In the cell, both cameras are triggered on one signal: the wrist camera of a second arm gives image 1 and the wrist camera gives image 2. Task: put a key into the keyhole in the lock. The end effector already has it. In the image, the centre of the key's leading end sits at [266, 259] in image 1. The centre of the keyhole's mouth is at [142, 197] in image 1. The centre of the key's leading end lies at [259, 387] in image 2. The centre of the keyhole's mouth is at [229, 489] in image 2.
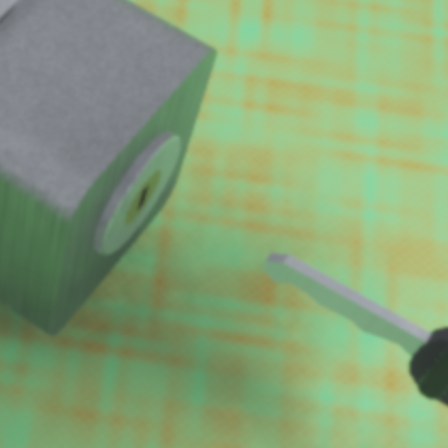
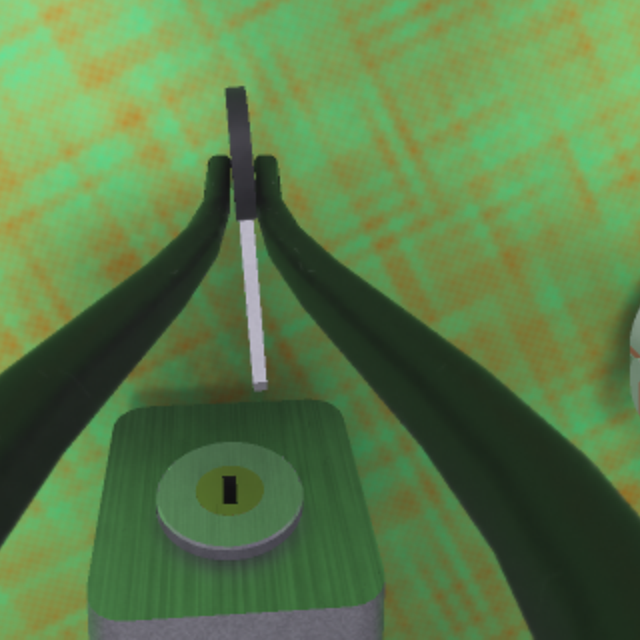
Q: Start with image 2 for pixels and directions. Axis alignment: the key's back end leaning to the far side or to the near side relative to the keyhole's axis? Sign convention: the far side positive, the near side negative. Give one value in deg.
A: 2
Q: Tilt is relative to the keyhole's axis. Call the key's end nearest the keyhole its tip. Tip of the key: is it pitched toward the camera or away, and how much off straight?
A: Toward, 2°
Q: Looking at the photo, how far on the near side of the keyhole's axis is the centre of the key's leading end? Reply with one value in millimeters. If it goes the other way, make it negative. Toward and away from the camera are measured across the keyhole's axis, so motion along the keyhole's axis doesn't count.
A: 10.8
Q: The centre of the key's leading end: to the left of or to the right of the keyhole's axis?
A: Right
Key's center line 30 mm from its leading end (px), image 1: [415, 343]
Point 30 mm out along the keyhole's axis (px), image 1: [271, 277]
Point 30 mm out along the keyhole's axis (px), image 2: [228, 342]
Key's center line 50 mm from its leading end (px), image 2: [235, 96]
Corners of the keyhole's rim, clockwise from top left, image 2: [222, 476], [235, 475], [237, 503], [223, 504]
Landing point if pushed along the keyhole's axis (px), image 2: [260, 534]
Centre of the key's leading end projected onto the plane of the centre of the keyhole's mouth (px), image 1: [137, 181]
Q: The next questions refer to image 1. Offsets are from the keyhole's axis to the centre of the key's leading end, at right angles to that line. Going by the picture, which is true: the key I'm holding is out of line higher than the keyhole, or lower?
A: higher
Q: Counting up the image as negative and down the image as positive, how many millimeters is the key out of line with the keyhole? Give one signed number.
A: -2.2 mm
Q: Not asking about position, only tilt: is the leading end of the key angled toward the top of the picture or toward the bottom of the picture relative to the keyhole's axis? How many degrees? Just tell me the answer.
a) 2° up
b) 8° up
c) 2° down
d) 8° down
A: c
